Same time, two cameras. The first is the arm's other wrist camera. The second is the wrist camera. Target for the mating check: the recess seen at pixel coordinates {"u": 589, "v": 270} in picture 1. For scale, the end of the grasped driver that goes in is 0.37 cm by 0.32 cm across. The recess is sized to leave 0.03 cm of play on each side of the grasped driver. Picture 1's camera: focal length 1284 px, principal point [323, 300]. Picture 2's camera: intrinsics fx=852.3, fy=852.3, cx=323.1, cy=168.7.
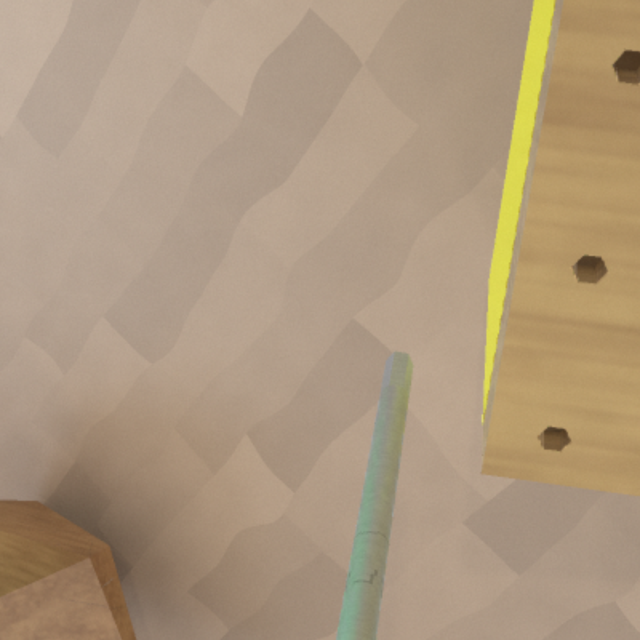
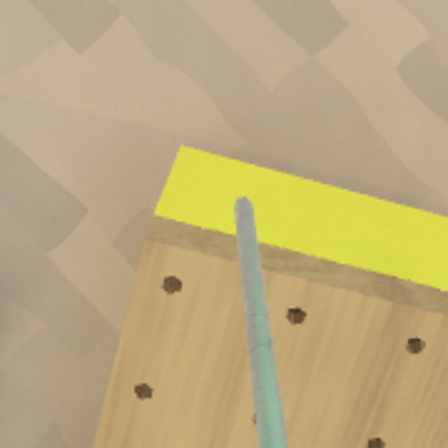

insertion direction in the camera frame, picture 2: [-0.02, -0.37, 0.93]
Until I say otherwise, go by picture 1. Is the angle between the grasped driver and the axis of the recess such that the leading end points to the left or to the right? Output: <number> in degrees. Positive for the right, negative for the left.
-0.7
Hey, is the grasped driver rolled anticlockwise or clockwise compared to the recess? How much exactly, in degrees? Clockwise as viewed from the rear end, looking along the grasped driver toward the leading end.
clockwise, 2.9°
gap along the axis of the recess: 0 mm
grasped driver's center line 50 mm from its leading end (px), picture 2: [261, 354]
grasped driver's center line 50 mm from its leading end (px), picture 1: [363, 594]
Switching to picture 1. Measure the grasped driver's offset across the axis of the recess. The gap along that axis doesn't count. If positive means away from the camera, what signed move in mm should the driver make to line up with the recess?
-15 mm
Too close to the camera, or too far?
Too far.
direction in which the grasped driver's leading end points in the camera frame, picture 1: [0.12, -0.40, 0.91]
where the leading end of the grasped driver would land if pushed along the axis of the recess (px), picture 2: [243, 203]
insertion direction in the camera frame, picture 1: [0.13, -0.51, 0.85]
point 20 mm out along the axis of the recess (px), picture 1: [597, 359]
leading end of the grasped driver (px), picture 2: [243, 204]
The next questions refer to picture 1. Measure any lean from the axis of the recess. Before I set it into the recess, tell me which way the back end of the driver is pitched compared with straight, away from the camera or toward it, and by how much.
Toward the camera by 7.1°
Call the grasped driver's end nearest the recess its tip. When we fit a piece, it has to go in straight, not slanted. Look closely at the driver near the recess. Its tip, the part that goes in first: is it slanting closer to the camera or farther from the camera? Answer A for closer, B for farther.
B
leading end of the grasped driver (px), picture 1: [399, 362]
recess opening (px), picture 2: [296, 316]
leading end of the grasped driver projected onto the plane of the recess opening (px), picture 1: [400, 360]
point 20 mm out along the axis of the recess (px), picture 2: [295, 372]
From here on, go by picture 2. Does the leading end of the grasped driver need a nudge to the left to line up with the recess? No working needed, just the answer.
no
